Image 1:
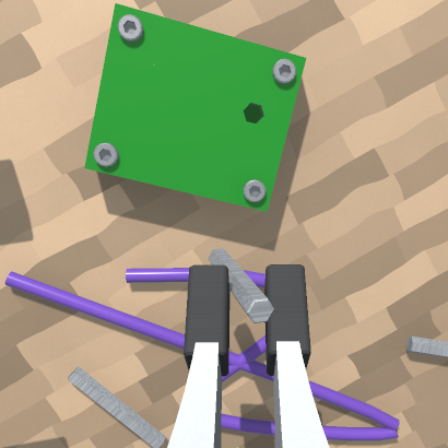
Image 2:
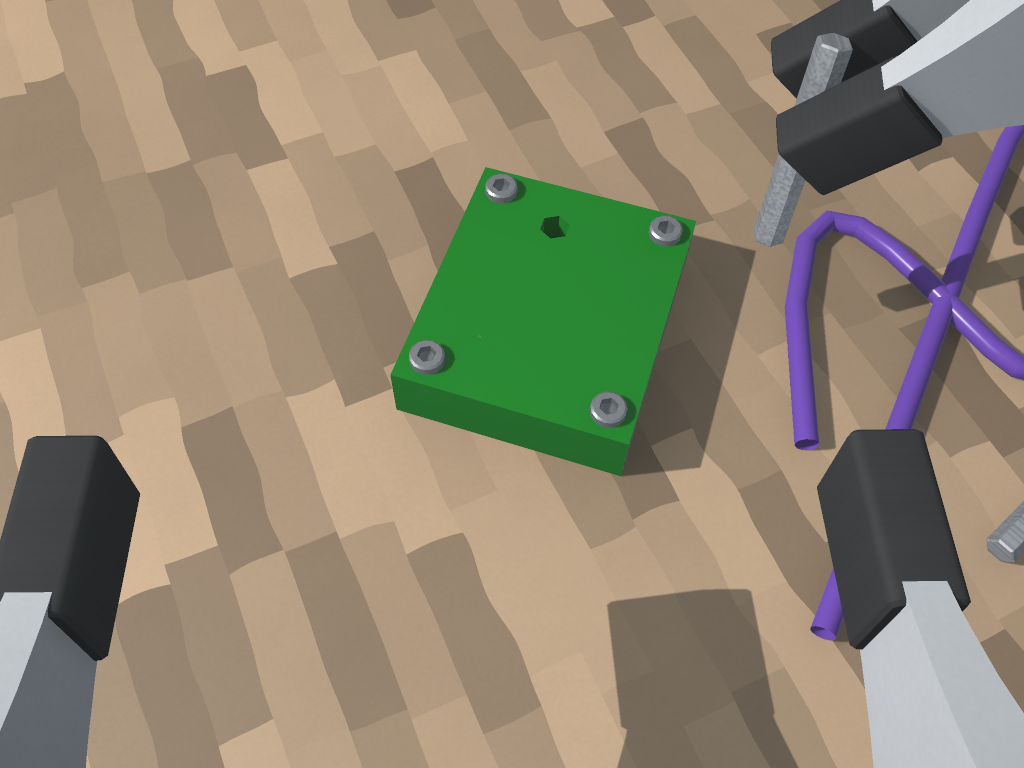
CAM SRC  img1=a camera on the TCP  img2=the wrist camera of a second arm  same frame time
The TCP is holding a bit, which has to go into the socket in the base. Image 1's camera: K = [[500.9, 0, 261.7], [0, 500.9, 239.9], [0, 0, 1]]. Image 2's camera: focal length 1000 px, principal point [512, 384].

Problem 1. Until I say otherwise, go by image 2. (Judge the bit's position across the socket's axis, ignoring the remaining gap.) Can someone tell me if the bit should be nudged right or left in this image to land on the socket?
It should be nudged left.
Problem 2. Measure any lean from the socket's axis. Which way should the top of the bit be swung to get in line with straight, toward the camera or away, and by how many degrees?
Toward the camera, 12°
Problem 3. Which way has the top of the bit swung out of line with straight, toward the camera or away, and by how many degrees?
Away from the camera, 12°
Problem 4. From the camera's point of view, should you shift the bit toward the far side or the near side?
The far side
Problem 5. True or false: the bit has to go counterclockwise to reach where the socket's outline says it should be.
False.
